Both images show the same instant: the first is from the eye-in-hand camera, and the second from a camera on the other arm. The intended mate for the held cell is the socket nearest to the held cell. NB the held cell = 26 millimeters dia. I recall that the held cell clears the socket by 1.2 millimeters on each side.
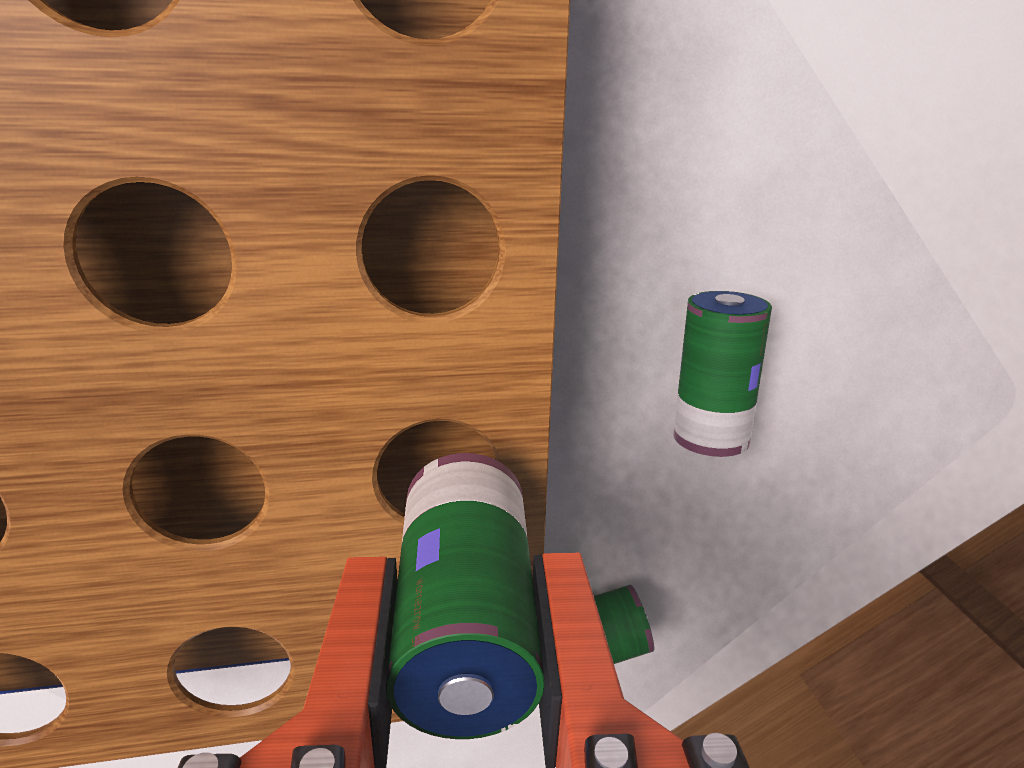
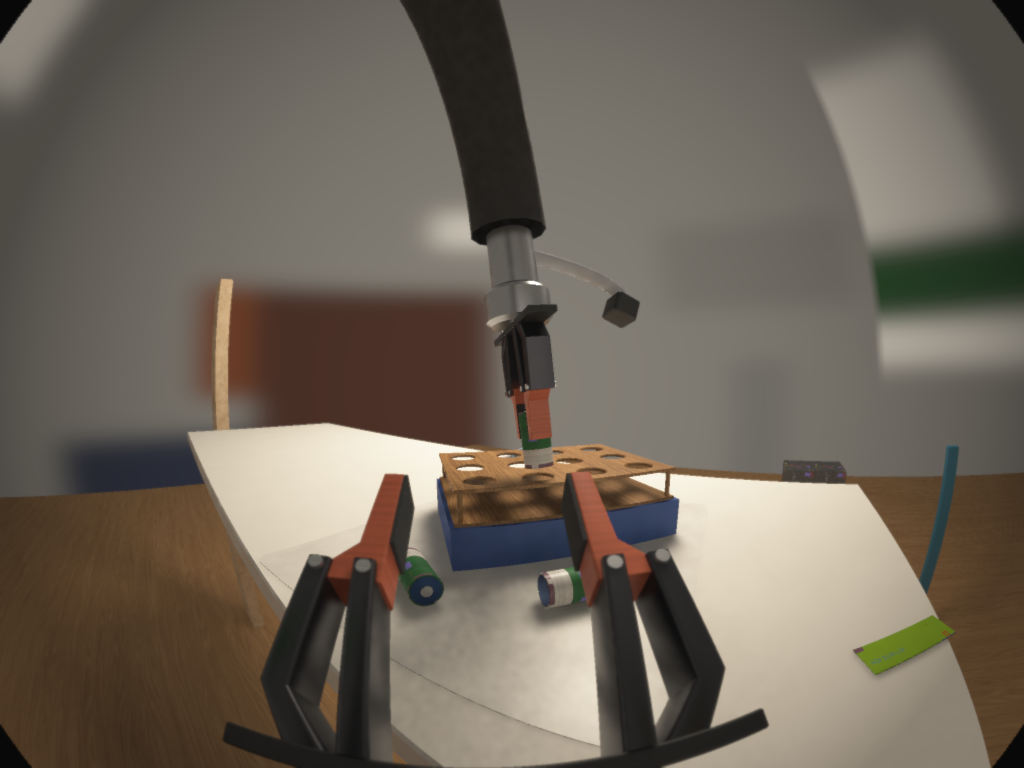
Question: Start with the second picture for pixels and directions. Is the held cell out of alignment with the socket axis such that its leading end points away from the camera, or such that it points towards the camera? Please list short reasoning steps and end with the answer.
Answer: If it were straight, the held cell would be seen about 77° from end-on
It's seen about 82° from end-on
Its tail end leans 82 - 77 = 5° away from the camera, so its leading end points towards the camera
=> Towards
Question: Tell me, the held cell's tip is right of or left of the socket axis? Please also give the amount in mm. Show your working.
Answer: Leading end at [539, 466], socket at [537, 476]
Gap along the axis ≈ 10.1 mm
Pushed straight in, it lands at [539, 477]
Its miss has a component of 1.4 px right
Scale that way ≈ 1.12 px/mm
Offset = 1.4 / 1.12 = 1.2 mm
=> Right, 1.2 mm
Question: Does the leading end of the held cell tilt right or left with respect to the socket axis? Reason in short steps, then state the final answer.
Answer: Leading end at [539, 466]
20 mm back along its center line: [536, 444]
If it were straight, that would be at [539, 444]
The difference has a component of 2.6 px left
At about 1.14 px/mm, that's 2.6 / 1.14 = 2.3 mm
Its tail end leans asin(2.3 / 20) = 7° that way, so its leading end points right
=> Right
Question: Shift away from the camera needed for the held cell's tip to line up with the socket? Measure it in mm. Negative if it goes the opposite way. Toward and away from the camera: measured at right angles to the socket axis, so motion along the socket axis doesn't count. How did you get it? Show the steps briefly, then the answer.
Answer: The second picture: leading end at [539, 466], socket at [537, 476]
The first picture: leading end at [465, 499], socket at [438, 476]
Let g be the gap along the axis, d the offset away from the second picture's camera, and s the offset to the right in the second picture
s ≈ 1.3 mm
In the second picture it looks 8.5 mm out along the axis: 0.97 g + 0.24 d = 8.5
In the first picture it looks 5.1 mm across the axis (right is positive): -0.91 d + 0.42 s = 5.1
Solving: g = 10.0 mm, d = -5.0 mm
=> 5.0
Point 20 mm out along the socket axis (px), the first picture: [446, 526]
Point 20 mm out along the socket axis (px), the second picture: [537, 454]
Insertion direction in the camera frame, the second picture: [0.01, 1.00, 0.01]
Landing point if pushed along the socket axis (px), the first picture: [460, 476]
